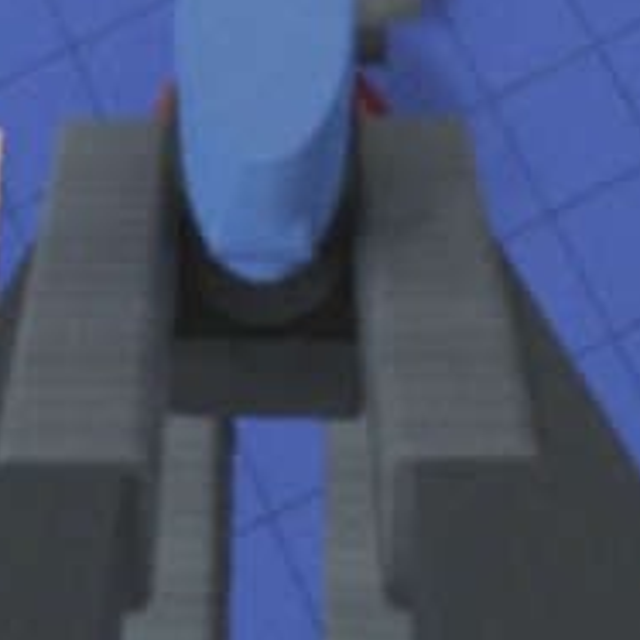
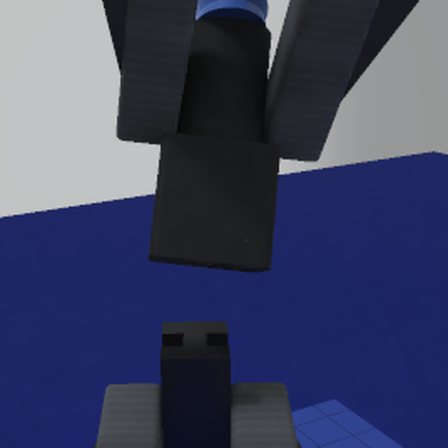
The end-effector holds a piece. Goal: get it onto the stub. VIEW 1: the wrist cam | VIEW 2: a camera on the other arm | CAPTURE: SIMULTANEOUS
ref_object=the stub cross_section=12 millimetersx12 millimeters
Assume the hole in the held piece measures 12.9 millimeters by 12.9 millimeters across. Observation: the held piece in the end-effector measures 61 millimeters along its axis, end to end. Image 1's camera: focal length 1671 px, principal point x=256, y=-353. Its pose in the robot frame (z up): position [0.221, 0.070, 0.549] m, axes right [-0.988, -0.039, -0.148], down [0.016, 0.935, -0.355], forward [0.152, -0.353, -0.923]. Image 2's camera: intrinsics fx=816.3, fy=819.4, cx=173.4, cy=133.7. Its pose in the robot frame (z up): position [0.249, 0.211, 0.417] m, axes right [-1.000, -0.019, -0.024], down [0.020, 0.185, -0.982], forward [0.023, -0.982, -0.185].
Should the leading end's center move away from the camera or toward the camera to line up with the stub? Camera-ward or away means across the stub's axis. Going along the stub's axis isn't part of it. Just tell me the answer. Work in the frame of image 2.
toward
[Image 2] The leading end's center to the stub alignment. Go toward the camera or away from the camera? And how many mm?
toward, 3.3 mm
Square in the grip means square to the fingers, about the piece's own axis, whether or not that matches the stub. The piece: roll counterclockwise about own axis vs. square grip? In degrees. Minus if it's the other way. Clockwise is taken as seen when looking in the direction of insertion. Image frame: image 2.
-2
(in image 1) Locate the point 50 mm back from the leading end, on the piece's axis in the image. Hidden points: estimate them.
x=265, y=75
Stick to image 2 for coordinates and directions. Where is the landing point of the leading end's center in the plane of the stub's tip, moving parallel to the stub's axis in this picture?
x=206, y=329
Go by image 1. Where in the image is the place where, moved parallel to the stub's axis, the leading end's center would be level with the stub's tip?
x=280, y=295
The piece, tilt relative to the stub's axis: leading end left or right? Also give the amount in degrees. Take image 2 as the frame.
left, 7°
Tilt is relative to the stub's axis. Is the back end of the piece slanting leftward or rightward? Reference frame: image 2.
It slants rightward.
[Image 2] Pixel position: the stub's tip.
x=195, y=339
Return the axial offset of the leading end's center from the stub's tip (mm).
12.9 mm
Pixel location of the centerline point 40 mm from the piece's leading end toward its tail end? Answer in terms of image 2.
x=227, y=48
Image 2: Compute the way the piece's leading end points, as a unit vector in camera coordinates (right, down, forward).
[-0.11, 0.98, -0.19]
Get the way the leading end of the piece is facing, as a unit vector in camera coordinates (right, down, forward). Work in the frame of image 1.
[0.00, 0.68, 0.74]
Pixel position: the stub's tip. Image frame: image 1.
x=261, y=326
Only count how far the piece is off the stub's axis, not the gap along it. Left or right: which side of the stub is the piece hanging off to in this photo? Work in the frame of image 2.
right
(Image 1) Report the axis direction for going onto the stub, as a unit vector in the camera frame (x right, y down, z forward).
[0.15, 0.22, 0.96]
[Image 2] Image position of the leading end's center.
x=205, y=265
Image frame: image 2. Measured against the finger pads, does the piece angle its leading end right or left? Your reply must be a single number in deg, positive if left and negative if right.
0
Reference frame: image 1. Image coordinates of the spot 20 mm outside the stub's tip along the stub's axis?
x=231, y=361
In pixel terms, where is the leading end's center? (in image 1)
x=263, y=314
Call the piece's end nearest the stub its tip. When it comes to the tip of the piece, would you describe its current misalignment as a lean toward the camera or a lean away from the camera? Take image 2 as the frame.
Toward
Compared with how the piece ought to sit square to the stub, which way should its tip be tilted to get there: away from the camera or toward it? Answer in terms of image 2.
Away from the camera
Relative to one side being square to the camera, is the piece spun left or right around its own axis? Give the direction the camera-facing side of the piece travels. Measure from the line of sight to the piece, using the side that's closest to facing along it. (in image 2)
right
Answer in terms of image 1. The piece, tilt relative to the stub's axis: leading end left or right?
left
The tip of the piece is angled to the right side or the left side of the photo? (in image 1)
It is angled to the left side.
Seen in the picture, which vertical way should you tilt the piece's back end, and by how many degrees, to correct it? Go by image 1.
Down, 29°
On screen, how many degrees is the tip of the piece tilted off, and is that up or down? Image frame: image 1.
29°, down
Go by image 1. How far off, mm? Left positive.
-2.1 mm
